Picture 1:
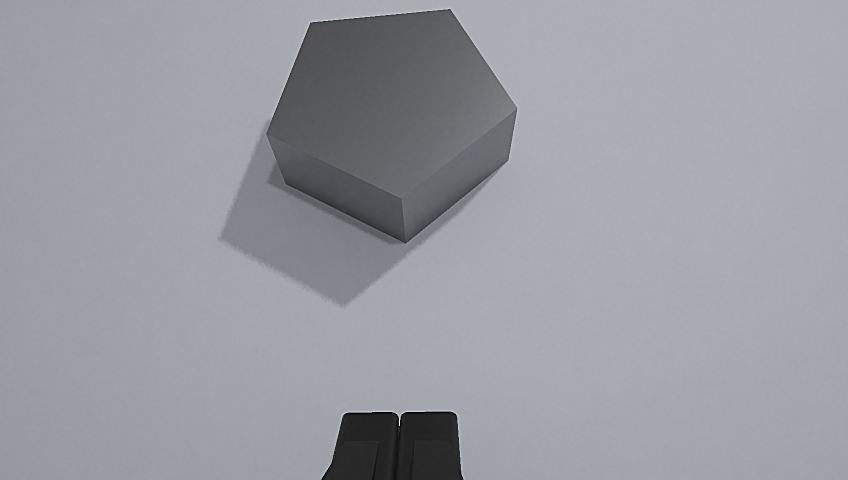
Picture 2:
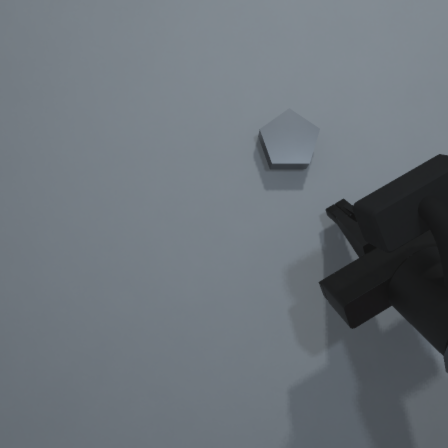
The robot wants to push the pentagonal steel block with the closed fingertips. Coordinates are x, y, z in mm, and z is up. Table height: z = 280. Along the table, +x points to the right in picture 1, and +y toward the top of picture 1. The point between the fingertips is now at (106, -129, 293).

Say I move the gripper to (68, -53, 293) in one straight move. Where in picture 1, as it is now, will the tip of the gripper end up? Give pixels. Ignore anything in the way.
(229, 71)

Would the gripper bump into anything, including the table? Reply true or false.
true

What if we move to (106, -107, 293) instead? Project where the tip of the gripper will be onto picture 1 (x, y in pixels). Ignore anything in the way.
(402, 300)
